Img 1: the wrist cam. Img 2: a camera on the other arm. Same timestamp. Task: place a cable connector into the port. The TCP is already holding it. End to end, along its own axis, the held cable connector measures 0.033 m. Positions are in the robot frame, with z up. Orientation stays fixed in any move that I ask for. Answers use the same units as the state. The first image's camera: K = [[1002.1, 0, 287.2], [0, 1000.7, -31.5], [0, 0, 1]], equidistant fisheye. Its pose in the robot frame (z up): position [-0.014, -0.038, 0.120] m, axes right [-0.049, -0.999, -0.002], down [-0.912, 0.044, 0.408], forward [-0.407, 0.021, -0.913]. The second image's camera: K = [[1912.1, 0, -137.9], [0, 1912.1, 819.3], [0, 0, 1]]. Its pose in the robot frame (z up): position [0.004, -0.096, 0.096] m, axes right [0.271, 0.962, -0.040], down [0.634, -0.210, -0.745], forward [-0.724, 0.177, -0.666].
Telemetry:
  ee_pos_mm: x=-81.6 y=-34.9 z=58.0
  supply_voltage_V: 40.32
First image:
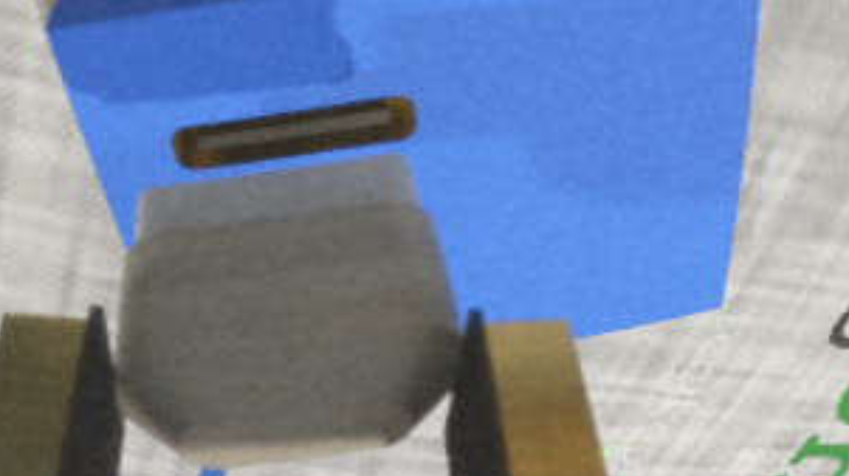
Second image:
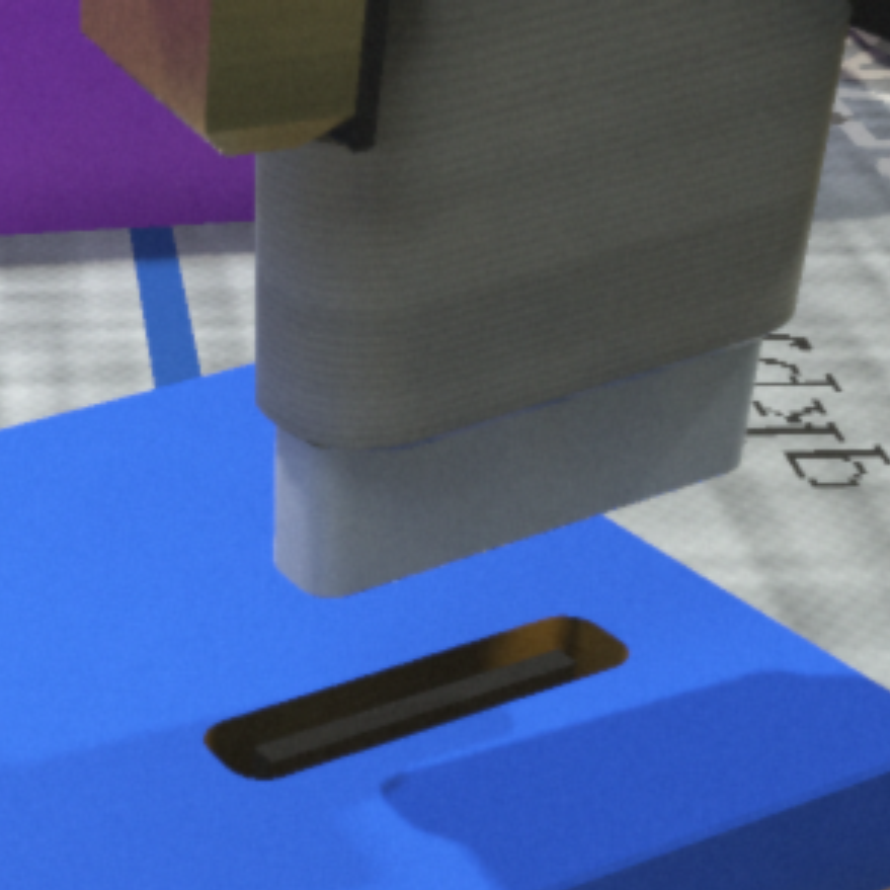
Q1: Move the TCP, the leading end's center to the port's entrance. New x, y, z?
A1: x=-84.2 y=-36.9 z=42.6
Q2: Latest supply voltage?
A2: 40.32 V
